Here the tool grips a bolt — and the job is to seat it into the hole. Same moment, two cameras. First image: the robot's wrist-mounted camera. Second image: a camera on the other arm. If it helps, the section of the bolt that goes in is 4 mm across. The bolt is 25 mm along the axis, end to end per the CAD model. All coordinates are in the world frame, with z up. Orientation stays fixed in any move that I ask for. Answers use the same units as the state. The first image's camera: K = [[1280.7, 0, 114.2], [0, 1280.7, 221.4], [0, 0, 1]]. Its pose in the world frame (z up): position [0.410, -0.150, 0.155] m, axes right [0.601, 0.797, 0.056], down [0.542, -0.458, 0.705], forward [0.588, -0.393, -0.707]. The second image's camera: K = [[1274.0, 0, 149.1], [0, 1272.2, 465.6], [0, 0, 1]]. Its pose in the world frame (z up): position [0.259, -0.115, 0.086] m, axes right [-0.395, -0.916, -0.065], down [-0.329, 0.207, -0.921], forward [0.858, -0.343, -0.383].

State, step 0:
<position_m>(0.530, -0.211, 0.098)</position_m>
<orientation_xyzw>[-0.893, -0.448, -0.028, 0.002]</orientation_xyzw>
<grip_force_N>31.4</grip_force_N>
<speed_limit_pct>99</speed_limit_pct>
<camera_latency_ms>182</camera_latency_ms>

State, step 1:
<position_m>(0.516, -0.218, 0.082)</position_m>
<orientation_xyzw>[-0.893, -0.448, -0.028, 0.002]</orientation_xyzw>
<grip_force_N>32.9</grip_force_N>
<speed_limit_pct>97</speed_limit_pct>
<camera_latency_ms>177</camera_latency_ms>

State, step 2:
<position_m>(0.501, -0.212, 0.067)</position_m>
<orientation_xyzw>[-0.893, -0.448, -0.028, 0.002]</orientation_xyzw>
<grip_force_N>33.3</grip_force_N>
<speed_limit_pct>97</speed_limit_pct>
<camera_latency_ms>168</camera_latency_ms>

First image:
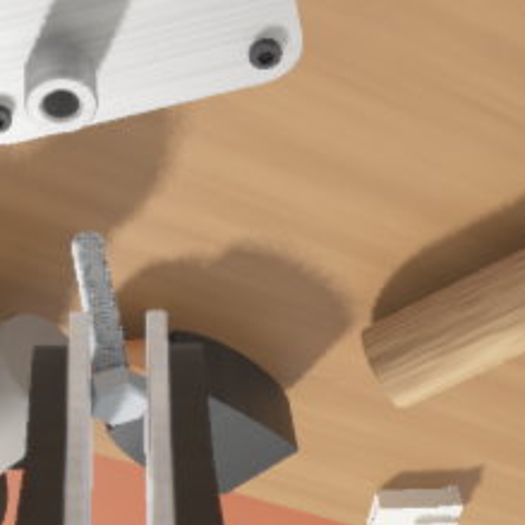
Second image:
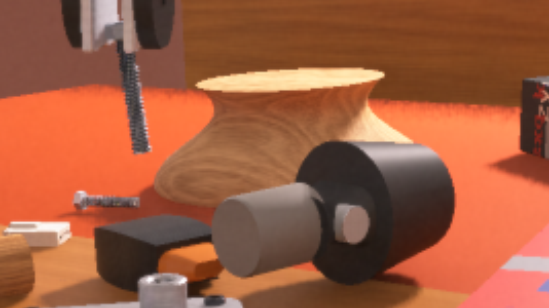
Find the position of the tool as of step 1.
(0.516, -0.218, 0.082)
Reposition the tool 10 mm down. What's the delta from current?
(0.000, 0.000, -0.010)
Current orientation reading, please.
[-0.893, -0.448, -0.028, 0.002]
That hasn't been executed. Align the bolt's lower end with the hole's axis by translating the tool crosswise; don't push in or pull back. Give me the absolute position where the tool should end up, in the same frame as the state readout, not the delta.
(0.500, -0.214, 0.067)
